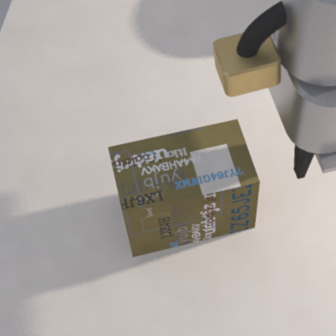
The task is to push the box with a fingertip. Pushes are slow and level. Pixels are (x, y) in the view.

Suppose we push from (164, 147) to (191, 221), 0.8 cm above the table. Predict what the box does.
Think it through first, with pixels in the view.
In the view, it goes mostly down.
The center of mass is at (184, 189). Projected to the push's height, it's at (185, 206).
The push's line passes through the center of mass.
Pushing down, through the center of mass, slides it with almost no turn.
Answer: It slides along with almost no turn.
